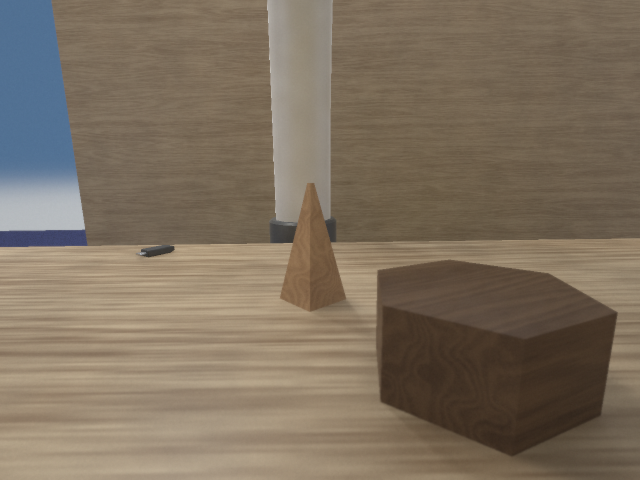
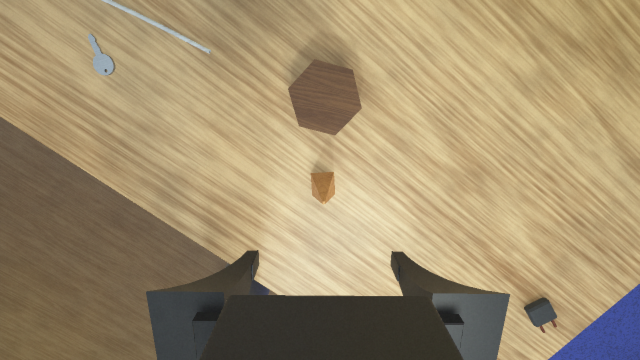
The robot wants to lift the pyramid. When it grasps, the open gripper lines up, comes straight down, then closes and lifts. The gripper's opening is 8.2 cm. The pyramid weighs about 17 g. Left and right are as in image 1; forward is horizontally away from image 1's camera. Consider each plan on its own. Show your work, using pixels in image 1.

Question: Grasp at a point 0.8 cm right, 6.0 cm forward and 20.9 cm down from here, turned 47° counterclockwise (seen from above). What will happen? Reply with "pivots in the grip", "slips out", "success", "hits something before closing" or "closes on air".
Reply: Open fingertips: [336, 267] and [341, 242]
Their height above the table: 2.0 cm
Way in: a finger hits the pyramid at [328, 235].
Answer: hits something before closing

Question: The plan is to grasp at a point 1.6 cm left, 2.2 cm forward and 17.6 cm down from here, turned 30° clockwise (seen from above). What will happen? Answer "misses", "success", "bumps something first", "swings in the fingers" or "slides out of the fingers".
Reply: Open fingertips: [244, 221] and [367, 217]
Their height above the table: 5.3 cm
Way in: clear.
The fingers overlap it by 1.9 cm from their tips.
They meet a corner or a slope.
That's too steep for friction to hold.
Answer: slides out of the fingers

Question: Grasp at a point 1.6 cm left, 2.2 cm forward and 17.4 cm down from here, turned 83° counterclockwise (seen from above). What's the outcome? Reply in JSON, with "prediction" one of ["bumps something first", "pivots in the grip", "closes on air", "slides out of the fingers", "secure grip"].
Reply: Open fingertips: [280, 210] and [340, 224]
Their height above the table: 5.5 cm
Way in: clear.
The fingers overlap it by 2.2 cm from their tips.
Width at the pads: 1.2 cm
Once gripped, the pads press on it about 10° from head-on.
Weight: about 17 g
Center of mass: [312, 268], 0.1 cm horizontally from the middle of where it's gripped
The pads can hold that.
Answer: {"prediction": "secure grip"}

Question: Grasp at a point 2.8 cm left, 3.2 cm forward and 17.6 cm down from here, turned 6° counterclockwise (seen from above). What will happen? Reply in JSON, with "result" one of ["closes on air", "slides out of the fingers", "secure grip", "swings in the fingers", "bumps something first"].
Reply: Open fingertips: [236, 224] and [331, 211]
Their height above the table: 5.3 cm
Way in: clear.
Between the pads: nothing. They close 1.2 cm to the side of it.
Answer: {"result": "closes on air"}

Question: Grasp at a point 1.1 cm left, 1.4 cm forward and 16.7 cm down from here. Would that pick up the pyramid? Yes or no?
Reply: Open fingertips: [254, 212] and [360, 202]
Their height above the table: 6.2 cm
Way in: clear.
The fingers overlap it by 1.5 cm from their tips.
Width at the pads: 0.8 cm
Once gripped, the pads press on it about 10° from head-on.
Weight: about 17 g
Center of mass: [312, 268], 0.0 cm horizontally from the middle of where it's gripped
The pads can hold that.
Answer: Yes

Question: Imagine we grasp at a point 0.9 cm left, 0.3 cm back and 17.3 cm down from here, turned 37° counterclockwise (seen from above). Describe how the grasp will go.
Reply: Open fingertips: [291, 232] and [333, 211]
Their height above the table: 5.6 cm
Way in: clear.
The fingers overlap it by 1.8 cm from their tips.
They only catch its edge, so the first finger pushes it aside.
Answer: A finger catches its edge, and pushes it aside.
